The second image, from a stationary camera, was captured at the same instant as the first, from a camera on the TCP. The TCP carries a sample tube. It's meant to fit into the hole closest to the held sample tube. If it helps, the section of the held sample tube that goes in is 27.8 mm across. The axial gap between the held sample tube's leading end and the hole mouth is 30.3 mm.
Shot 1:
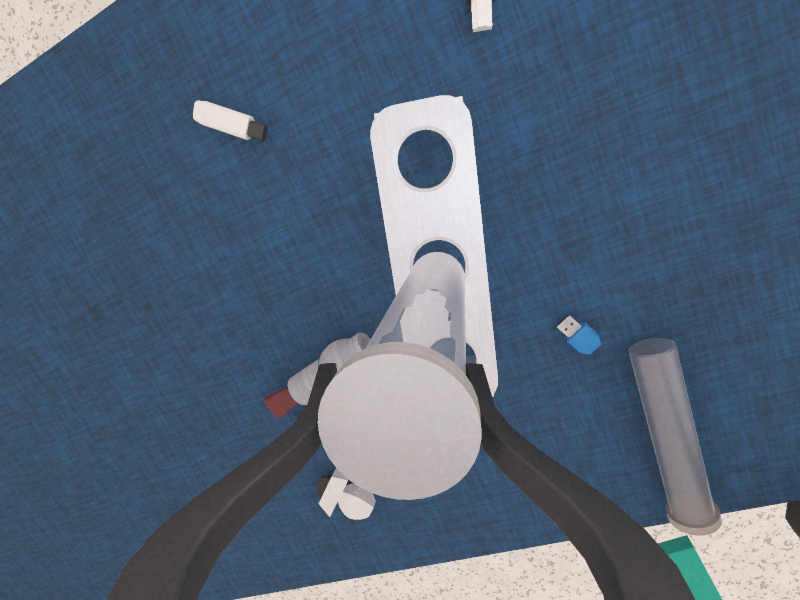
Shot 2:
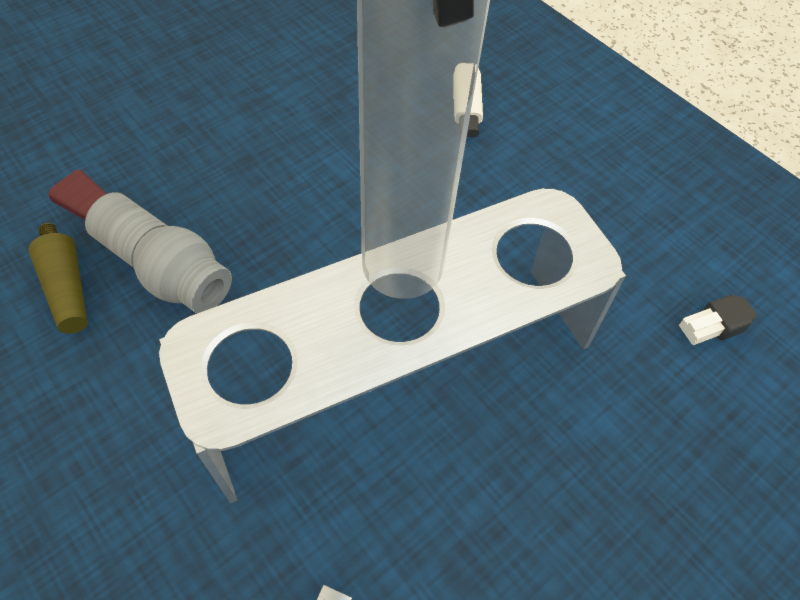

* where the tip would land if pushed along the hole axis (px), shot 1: (442, 266)
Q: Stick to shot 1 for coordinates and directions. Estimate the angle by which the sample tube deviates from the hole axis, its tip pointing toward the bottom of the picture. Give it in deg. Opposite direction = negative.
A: 1
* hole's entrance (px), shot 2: (399, 305)
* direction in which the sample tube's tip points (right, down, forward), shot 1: [0.14, -0.28, 0.95]
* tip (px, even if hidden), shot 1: (437, 278)
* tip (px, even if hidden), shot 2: (403, 264)
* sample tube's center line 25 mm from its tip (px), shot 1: (434, 290)
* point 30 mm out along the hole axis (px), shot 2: (400, 259)
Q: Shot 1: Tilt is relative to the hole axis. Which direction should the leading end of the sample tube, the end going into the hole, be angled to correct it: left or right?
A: right
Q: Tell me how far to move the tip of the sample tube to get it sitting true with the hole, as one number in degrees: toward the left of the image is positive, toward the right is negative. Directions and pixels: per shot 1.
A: -3°
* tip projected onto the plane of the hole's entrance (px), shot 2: (401, 310)
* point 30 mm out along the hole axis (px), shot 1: (432, 278)
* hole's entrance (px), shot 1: (438, 266)
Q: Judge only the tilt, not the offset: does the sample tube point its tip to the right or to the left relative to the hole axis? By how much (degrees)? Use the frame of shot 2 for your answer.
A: 1° left
